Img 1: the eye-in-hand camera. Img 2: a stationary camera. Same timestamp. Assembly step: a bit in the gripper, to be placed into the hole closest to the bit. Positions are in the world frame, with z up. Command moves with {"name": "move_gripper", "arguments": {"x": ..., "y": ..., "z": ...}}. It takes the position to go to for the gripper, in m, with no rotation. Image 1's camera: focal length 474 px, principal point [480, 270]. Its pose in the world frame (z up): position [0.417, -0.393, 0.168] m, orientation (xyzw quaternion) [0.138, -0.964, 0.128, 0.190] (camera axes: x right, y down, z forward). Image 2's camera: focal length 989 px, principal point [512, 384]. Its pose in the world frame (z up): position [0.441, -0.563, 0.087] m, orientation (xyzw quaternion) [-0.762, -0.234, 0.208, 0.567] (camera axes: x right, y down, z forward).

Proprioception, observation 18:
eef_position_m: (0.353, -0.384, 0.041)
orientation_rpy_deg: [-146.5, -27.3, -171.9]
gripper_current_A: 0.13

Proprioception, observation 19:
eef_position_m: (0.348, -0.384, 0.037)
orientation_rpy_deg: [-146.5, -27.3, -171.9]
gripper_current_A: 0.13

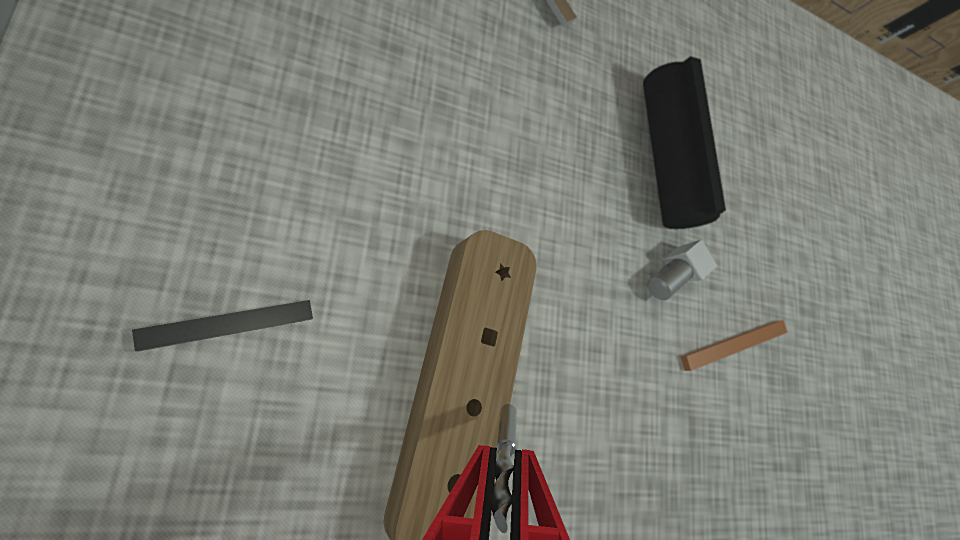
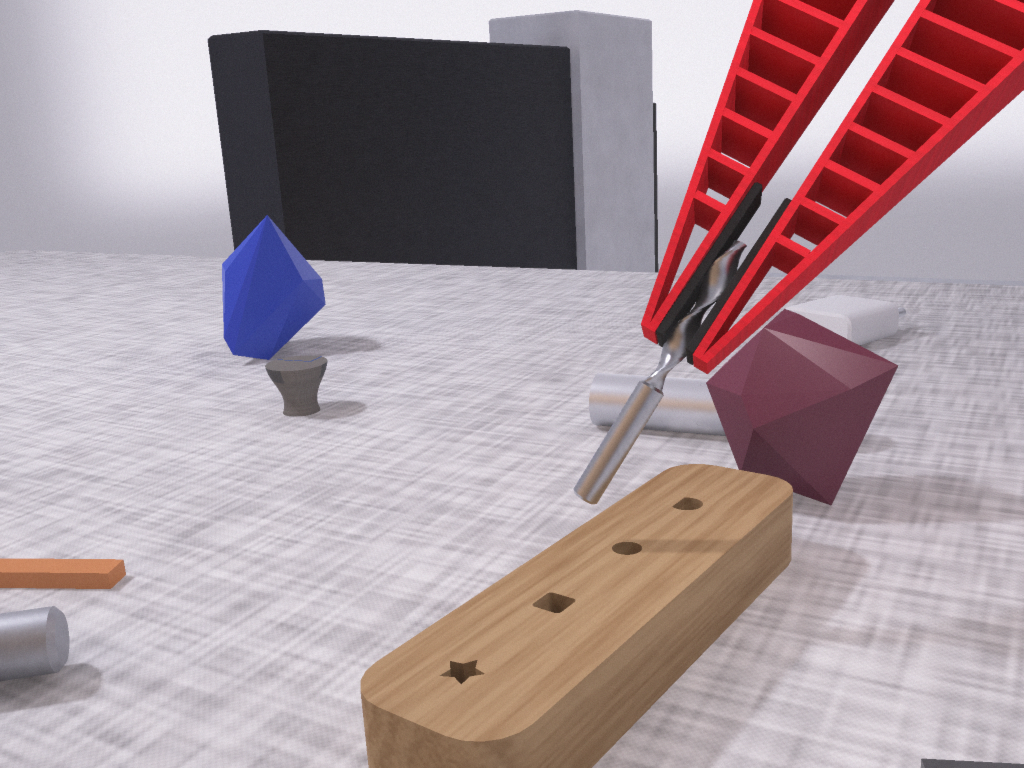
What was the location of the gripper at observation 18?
(0.353, -0.384, 0.041)

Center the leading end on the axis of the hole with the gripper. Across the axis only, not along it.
{"name": "move_gripper", "arguments": {"x": 0.357, "y": -0.383, "z": 0.037}}

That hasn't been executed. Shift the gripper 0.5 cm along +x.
{"name": "move_gripper", "arguments": {"x": 0.353, "y": -0.384, "z": 0.037}}
